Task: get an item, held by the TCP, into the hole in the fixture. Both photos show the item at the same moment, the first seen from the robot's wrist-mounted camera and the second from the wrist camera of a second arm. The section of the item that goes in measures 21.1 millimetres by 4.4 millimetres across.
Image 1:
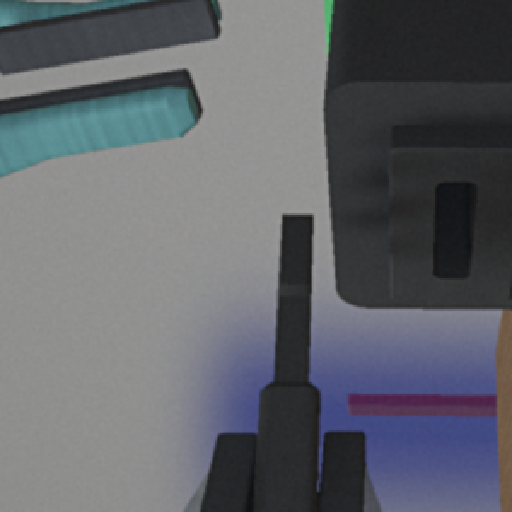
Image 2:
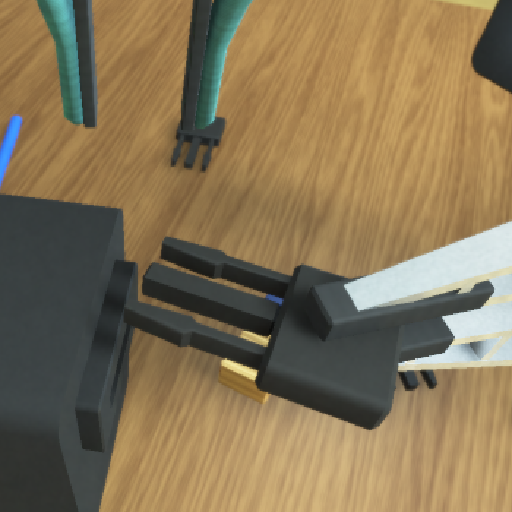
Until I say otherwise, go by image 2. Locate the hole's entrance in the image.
[121, 355]
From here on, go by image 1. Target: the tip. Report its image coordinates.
[297, 244]
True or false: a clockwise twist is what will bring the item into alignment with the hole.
False
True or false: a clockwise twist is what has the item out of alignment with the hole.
True
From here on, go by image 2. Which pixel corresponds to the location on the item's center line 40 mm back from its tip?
[376, 355]
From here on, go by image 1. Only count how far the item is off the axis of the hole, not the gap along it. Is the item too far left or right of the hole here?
left
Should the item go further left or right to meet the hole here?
right
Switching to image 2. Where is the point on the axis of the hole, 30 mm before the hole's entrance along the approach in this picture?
[270, 378]
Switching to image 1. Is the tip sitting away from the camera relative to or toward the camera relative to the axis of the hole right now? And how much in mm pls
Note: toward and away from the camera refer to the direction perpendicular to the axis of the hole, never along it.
Toward, 2 mm
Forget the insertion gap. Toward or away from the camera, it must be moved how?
Away from the camera
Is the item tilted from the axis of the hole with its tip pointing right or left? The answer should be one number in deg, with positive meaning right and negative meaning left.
-2
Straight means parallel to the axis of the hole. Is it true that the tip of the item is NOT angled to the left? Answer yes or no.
no
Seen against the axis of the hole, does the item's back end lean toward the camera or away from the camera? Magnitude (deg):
Away, 12°
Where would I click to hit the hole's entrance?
[454, 232]
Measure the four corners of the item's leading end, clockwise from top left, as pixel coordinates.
[281, 213], [314, 214], [312, 271], [283, 271]
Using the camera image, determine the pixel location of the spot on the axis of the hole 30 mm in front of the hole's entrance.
[459, 423]
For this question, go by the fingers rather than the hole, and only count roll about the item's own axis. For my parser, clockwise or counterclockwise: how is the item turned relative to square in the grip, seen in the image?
clockwise
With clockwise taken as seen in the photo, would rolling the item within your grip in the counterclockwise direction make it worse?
No
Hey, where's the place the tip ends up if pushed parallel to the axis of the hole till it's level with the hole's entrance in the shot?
[300, 219]
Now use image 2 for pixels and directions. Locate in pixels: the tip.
[145, 277]
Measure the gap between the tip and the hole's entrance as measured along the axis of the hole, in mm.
4 mm
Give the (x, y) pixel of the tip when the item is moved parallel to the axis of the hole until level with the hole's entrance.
[121, 274]
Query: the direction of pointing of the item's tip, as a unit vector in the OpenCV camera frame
[-0.92, -0.33, 0.21]
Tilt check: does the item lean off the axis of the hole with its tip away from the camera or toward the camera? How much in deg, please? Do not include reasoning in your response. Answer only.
Away, 6°
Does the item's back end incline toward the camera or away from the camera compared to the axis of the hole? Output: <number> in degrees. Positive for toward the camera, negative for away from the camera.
6
